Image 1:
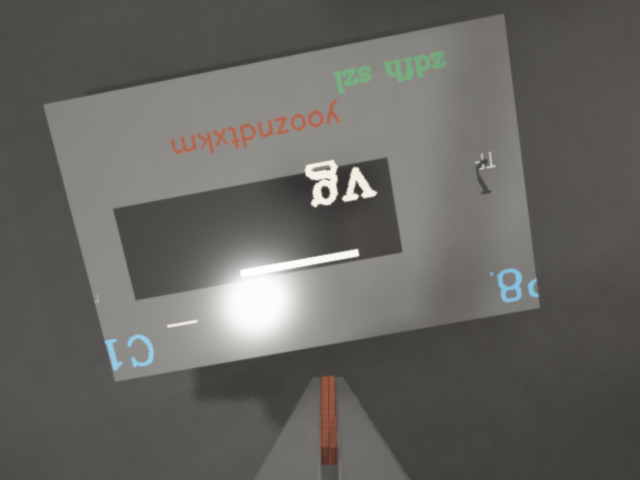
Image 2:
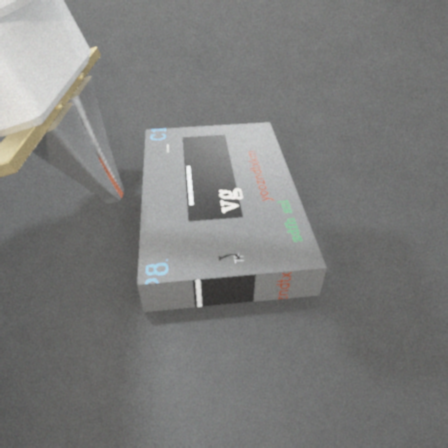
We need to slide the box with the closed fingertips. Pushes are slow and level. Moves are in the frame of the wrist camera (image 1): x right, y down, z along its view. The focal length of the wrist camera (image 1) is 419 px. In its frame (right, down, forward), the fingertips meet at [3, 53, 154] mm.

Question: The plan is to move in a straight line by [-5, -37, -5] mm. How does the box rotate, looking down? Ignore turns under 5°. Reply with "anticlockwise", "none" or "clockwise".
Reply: none

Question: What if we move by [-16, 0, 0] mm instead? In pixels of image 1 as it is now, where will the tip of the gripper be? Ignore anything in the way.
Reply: [283, 385]

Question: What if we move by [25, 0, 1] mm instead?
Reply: [394, 383]
